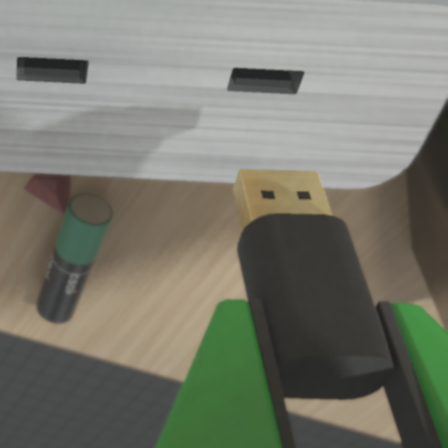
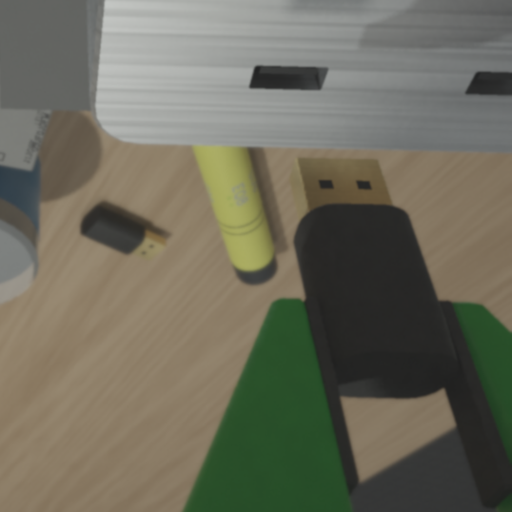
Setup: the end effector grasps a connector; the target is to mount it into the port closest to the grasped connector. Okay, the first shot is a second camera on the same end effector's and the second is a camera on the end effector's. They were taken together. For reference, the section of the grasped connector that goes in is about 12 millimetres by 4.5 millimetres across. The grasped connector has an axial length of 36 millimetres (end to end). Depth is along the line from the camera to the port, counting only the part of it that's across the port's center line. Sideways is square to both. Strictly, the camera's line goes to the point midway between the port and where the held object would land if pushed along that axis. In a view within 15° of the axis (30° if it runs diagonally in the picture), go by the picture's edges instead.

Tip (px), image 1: (274, 179)
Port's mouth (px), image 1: (265, 81)
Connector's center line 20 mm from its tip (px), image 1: (302, 279)
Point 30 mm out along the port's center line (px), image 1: (300, 201)
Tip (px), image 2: (332, 168)
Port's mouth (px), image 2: (288, 78)
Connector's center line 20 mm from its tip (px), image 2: (362, 273)
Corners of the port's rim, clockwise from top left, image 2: (254, 65), (329, 67), (321, 90), (248, 88)
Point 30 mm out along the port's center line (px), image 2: (323, 211)
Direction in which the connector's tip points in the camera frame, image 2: [0.03, -0.77, 0.64]
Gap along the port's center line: 23 mm
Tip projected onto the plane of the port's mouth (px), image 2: (303, 68)
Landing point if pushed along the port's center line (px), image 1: (250, 90)
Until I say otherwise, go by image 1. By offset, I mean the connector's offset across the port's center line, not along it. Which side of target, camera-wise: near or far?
Far.
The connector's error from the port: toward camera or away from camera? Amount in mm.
Away from camera, 1 mm.
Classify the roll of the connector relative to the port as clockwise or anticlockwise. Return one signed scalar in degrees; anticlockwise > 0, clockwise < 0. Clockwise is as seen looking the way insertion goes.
1.3
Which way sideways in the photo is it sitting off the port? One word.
left
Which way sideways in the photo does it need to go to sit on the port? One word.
right
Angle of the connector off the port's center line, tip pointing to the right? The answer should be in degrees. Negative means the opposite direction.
-0.2
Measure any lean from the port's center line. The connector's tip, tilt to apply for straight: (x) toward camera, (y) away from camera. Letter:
y
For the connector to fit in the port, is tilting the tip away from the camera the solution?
Yes
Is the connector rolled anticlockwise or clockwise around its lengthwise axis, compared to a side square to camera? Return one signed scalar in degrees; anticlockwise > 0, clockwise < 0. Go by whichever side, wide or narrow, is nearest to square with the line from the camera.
-25.4
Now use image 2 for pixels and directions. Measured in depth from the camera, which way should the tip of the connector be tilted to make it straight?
Toward the camera
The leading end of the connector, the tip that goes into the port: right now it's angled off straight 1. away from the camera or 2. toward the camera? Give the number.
1
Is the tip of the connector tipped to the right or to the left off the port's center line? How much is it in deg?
Right, 0.2°
